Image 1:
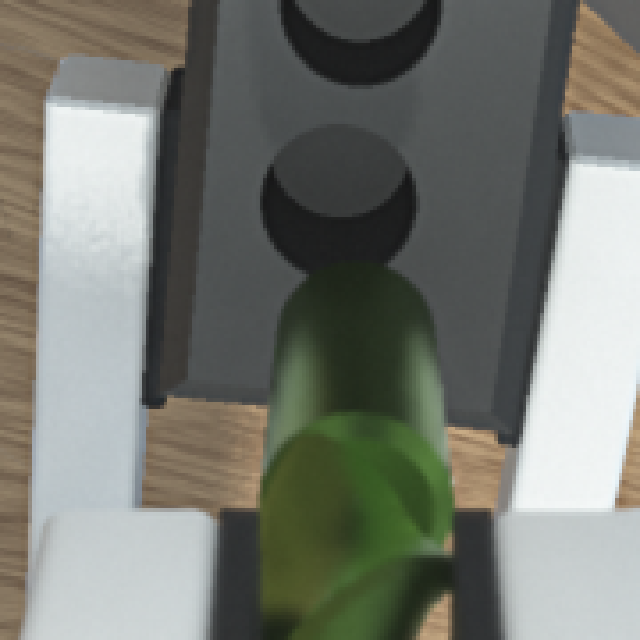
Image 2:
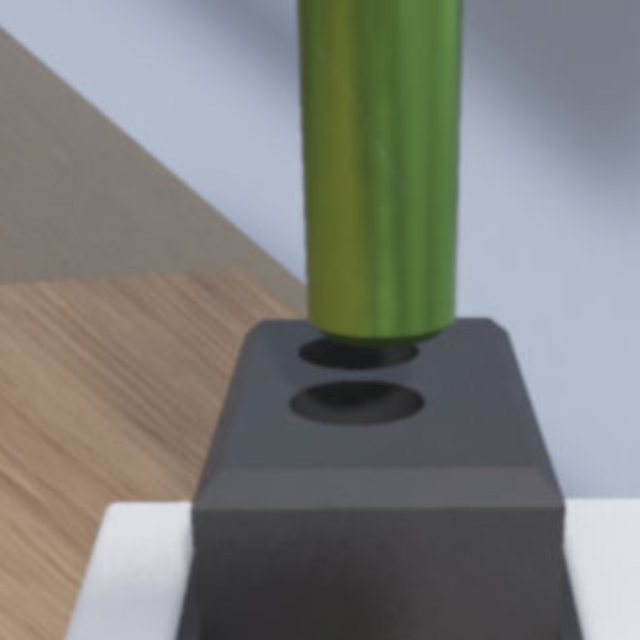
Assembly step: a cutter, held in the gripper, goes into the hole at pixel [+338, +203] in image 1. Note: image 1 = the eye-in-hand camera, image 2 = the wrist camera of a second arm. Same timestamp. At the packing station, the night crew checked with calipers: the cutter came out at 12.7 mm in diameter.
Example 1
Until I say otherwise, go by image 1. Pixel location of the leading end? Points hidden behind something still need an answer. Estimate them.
[355, 334]
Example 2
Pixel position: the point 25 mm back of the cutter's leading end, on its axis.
[356, 438]
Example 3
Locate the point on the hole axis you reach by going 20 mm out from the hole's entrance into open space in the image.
[336, 267]
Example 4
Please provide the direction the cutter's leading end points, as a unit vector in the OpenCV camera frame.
[0.01, -0.43, 0.90]
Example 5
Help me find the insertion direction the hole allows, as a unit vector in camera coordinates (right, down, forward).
[0.01, -0.43, 0.90]
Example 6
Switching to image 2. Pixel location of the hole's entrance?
[356, 401]
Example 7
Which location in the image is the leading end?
[381, 330]
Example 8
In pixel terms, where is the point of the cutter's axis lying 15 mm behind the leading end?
[380, 145]
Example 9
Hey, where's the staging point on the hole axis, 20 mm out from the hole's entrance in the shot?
[353, 183]
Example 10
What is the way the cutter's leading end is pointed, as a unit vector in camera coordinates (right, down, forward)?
[0.01, 0.88, 0.47]
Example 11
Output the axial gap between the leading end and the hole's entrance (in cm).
0.93
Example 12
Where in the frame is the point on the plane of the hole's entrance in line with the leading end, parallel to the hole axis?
[382, 432]
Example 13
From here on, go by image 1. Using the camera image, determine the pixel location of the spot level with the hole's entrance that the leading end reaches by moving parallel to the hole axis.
[355, 302]
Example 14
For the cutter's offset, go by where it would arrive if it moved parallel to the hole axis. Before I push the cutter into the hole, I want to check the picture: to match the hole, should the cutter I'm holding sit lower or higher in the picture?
higher
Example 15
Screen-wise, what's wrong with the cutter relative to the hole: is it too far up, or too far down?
It's too far down on the screen.
